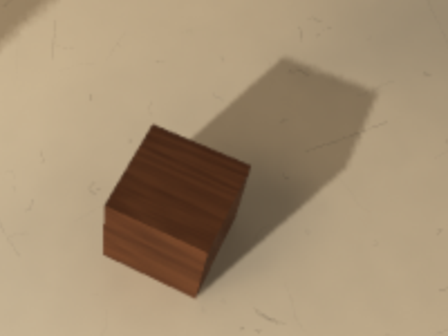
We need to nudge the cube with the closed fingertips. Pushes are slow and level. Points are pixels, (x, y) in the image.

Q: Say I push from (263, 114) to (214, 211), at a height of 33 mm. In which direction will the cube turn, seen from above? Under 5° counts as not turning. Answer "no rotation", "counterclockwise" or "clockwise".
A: clockwise
